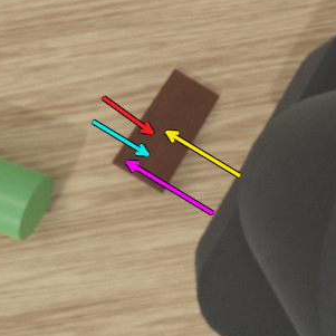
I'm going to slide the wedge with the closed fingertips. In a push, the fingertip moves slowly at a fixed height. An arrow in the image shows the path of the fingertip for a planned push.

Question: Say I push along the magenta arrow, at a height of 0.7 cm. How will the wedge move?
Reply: It slides, and turns clockwise by about 45° (seen from above).
